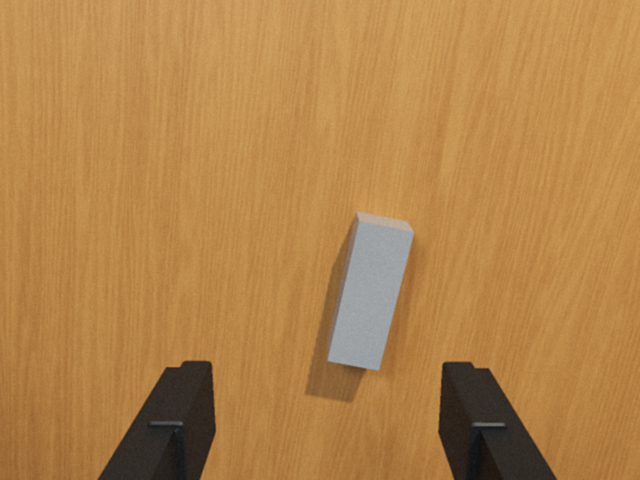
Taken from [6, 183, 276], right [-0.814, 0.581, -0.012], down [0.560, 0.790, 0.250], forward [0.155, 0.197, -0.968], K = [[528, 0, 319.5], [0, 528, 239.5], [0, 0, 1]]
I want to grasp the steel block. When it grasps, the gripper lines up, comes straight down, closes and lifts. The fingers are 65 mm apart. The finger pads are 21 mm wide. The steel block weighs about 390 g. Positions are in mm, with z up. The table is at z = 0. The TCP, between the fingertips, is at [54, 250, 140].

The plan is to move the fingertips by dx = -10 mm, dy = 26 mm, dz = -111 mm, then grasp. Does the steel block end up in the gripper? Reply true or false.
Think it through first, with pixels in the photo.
Open fingertips: [307, 305] and [437, 306]
Their height above the table: 29 mm
Way in: clear.
Between the pads: nothing. They close 5 mm short of it.
Answer: false

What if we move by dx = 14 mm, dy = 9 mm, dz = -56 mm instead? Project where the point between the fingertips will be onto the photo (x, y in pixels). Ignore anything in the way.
[311, 356]

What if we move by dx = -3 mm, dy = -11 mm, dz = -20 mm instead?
[313, 335]

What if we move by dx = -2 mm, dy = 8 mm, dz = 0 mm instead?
[348, 414]

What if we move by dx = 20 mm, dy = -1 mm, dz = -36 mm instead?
[280, 370]

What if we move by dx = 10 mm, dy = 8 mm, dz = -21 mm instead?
[318, 397]

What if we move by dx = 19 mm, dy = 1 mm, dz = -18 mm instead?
[280, 401]

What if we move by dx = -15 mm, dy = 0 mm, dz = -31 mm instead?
[361, 326]

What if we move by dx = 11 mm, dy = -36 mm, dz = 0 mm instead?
[220, 322]
